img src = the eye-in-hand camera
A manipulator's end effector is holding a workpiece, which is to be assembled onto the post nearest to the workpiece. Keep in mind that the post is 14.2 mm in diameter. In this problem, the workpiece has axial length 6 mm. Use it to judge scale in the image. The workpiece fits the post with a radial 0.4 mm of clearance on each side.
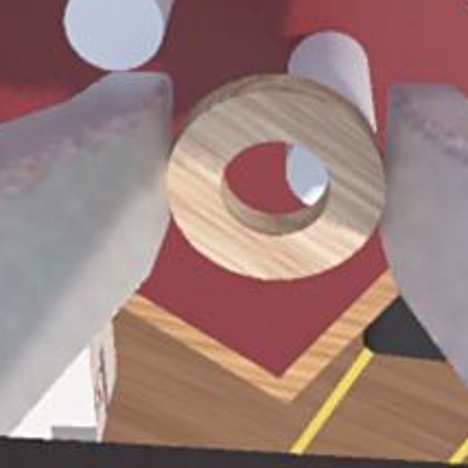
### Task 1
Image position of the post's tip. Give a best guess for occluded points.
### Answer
(333, 170)
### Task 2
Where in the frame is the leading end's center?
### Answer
(276, 169)
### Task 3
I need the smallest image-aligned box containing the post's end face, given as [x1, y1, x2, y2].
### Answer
[286, 128, 380, 209]
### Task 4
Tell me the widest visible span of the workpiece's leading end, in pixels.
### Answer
211 px
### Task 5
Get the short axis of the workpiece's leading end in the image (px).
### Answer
182 px
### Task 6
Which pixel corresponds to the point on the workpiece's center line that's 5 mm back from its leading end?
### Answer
(275, 187)
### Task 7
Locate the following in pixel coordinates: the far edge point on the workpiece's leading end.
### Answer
(278, 256)
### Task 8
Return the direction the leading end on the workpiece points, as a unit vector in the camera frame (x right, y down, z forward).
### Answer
[0.09, -0.48, 0.87]
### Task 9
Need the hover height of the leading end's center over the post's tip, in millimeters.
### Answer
11.2 mm
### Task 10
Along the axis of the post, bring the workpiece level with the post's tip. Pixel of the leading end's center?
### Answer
(278, 131)
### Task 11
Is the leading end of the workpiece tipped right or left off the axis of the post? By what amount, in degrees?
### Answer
Right, 1°
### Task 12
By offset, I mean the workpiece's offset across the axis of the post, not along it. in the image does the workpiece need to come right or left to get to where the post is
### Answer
right
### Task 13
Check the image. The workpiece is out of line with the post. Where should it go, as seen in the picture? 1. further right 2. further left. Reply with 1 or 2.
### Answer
1
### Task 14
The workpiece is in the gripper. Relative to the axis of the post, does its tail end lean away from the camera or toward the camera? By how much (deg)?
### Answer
0°
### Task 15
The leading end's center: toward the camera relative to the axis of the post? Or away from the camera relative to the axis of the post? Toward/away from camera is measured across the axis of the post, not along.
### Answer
Toward
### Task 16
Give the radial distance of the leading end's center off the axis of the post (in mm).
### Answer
10.5 mm
